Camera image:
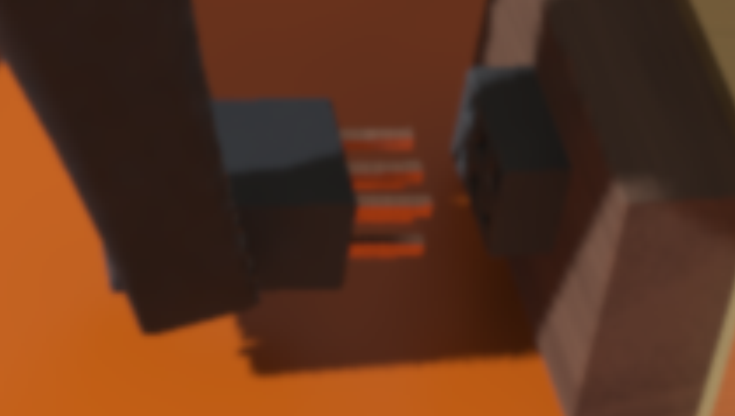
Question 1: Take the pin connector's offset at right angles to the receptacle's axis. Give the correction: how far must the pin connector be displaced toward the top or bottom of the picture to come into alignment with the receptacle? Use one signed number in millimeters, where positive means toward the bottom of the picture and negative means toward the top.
-3 mm
